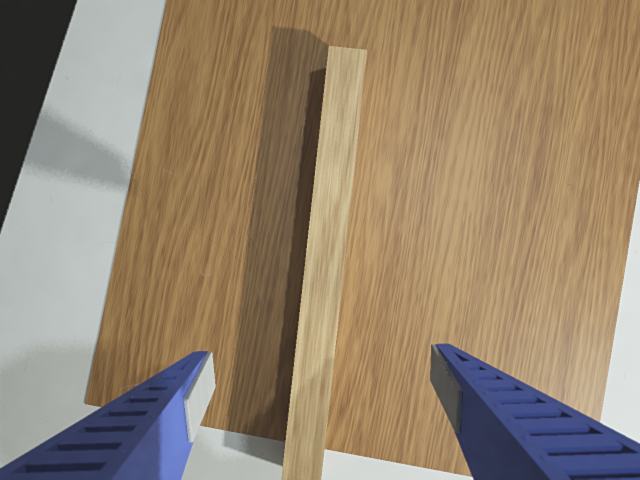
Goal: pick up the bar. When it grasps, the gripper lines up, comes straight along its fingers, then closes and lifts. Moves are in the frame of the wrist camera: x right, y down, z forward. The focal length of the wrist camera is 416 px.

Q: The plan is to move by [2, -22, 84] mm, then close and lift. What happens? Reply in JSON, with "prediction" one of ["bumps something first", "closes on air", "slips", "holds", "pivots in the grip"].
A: {"prediction": "holds"}

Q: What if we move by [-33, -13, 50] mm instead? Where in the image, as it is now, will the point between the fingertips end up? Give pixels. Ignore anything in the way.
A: [244, 299]

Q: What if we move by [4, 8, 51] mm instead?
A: [331, 347]

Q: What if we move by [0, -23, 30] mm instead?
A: [321, 279]
